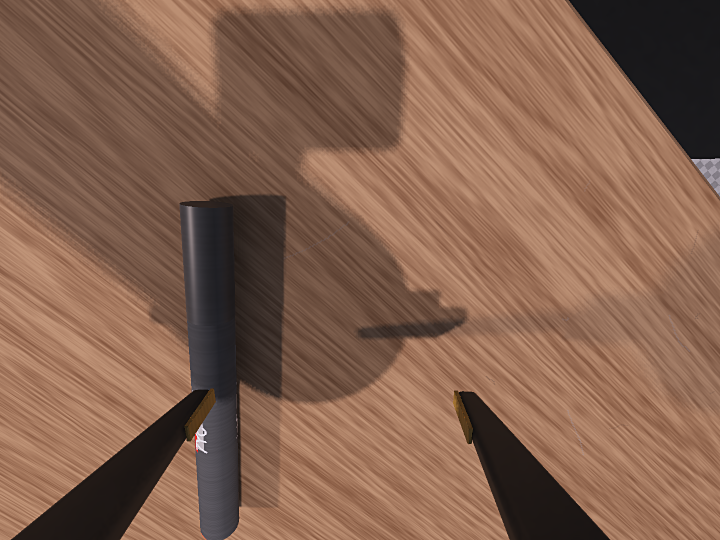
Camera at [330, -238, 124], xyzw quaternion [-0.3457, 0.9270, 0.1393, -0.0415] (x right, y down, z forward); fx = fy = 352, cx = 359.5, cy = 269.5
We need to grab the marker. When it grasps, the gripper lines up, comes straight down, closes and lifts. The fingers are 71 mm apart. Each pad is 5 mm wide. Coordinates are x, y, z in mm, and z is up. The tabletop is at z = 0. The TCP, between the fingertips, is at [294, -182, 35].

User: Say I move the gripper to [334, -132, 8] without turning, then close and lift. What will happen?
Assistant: It's held firmly, and lifts cleanly.

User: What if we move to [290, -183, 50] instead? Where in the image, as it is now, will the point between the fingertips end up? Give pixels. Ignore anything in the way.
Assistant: [340, 440]

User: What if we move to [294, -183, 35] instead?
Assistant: [334, 395]

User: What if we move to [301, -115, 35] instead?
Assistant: [190, 510]

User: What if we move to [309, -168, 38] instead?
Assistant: [259, 403]

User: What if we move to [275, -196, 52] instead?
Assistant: [417, 444]

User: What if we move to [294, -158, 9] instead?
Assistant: [299, 394]

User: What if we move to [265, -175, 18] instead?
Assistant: [387, 425]
